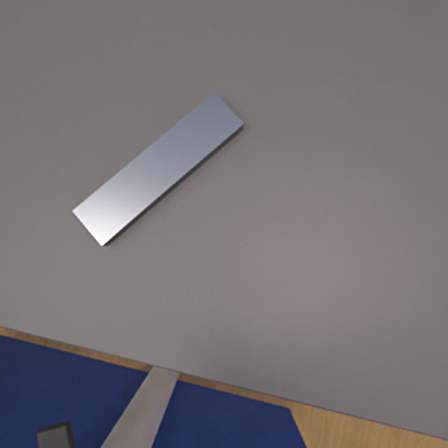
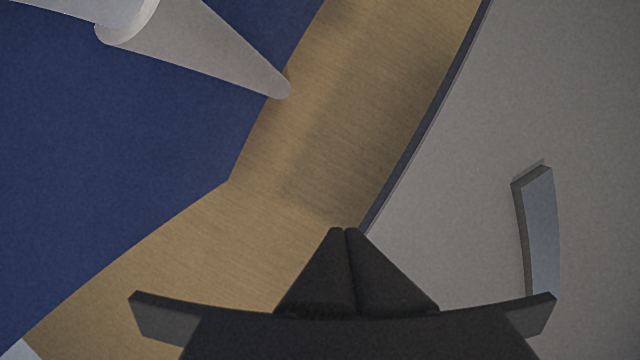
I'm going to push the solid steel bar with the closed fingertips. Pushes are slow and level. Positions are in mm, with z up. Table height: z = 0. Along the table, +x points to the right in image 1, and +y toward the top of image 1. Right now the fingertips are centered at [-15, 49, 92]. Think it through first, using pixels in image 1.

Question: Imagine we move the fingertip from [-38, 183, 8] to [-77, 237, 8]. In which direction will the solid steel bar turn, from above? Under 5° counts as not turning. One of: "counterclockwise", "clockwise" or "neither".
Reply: Center of mass: [161, 169]
Path: [128, 271] to [90, 217]
Looking along the push, its line passes 84 mm left of the center of mass.
Pushing on the left turns it clockwise.
Answer: clockwise
